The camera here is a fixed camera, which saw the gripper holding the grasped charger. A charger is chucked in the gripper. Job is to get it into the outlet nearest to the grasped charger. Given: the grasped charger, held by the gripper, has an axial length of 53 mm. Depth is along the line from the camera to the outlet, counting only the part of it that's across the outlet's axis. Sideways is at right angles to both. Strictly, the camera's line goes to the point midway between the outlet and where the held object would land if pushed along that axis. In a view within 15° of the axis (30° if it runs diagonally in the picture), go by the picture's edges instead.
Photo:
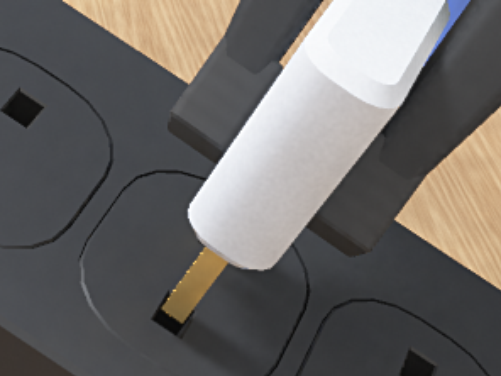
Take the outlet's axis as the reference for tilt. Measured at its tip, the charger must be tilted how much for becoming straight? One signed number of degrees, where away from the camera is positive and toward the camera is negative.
+5°
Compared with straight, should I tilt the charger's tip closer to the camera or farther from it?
Farther from the camera.
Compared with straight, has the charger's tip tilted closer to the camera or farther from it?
Closer to the camera.
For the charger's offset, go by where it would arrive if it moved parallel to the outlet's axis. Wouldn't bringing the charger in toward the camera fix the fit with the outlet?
No
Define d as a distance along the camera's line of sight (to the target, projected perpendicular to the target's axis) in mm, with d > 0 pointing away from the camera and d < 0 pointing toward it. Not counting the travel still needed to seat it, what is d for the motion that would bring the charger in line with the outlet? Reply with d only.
1.3
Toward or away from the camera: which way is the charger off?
Toward the camera
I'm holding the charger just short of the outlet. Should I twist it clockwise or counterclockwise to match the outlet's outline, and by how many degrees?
Counterclockwise, 2 degrees.
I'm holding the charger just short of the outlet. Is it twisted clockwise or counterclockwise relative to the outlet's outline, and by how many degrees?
Clockwise, 2 degrees.
